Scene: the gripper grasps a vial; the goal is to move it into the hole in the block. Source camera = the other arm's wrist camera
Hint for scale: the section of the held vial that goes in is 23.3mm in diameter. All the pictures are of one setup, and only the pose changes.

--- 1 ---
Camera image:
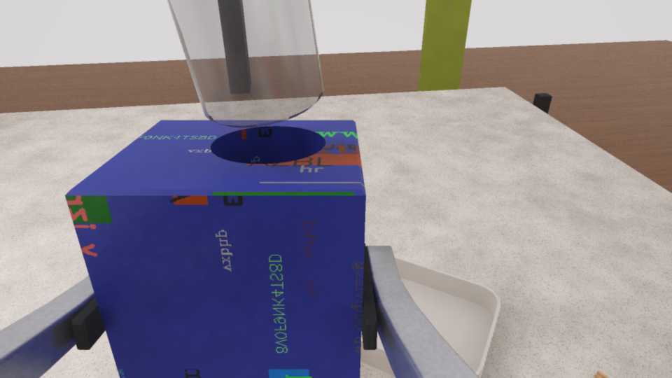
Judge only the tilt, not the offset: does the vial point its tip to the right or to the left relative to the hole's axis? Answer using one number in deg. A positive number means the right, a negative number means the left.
9
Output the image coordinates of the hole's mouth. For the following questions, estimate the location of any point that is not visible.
(269, 142)

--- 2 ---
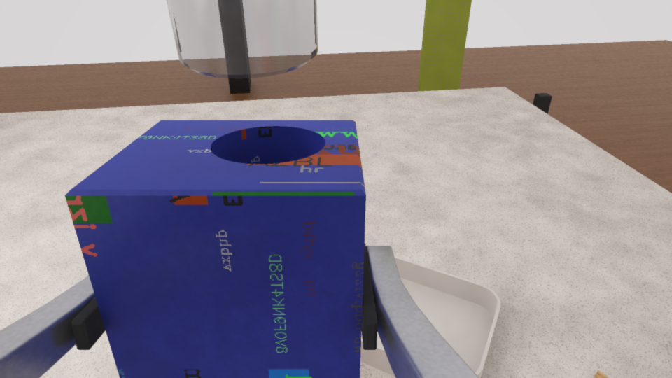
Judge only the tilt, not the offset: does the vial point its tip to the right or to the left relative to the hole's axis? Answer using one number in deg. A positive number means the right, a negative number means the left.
2
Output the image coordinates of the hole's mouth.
(269, 142)

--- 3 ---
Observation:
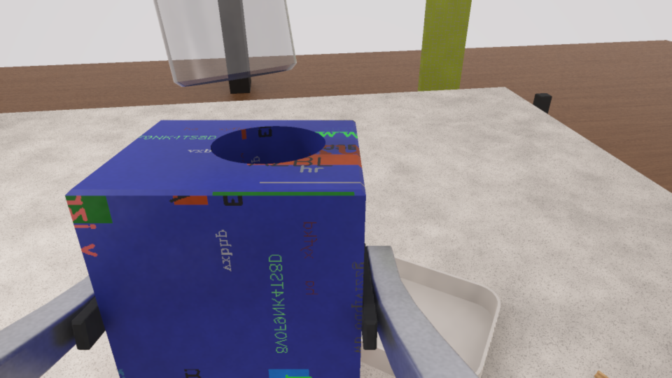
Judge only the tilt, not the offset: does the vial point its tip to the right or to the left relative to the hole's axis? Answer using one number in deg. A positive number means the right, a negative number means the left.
7
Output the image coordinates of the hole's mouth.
(269, 142)

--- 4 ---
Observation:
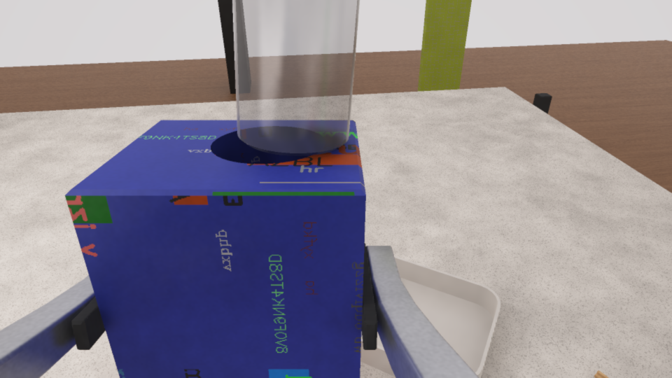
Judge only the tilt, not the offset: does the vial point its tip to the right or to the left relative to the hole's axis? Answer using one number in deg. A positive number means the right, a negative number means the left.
-4
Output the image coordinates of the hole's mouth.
(269, 142)

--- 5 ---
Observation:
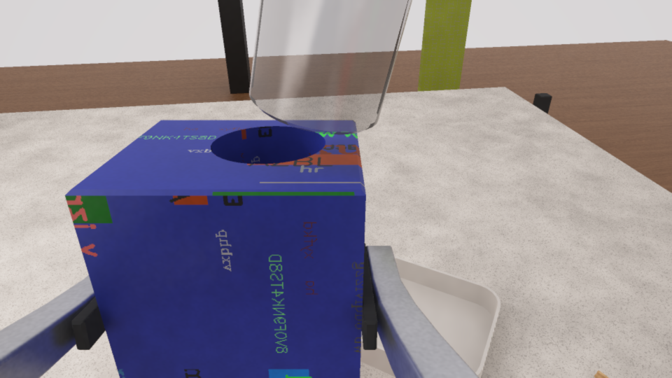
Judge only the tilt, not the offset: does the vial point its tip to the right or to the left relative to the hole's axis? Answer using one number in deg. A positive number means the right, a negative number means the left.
-12
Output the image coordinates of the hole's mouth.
(269, 142)

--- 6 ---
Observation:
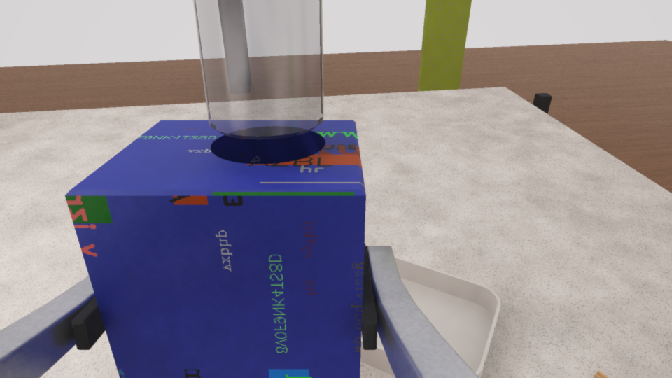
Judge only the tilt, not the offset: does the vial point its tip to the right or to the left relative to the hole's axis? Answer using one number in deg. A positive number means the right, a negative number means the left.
0
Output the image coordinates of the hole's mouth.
(269, 142)

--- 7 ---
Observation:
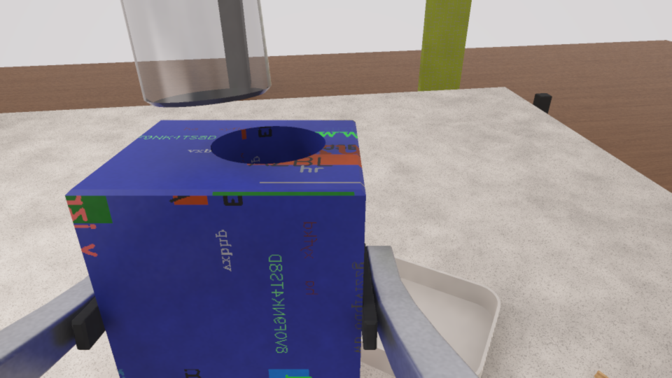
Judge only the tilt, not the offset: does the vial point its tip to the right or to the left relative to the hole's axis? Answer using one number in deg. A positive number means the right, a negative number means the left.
3
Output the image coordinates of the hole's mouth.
(269, 142)

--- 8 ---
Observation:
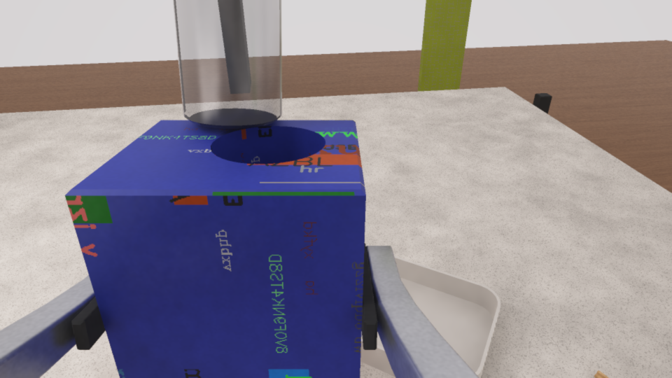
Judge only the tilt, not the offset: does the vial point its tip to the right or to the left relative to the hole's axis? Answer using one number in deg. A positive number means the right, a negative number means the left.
-3
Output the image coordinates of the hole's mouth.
(269, 142)
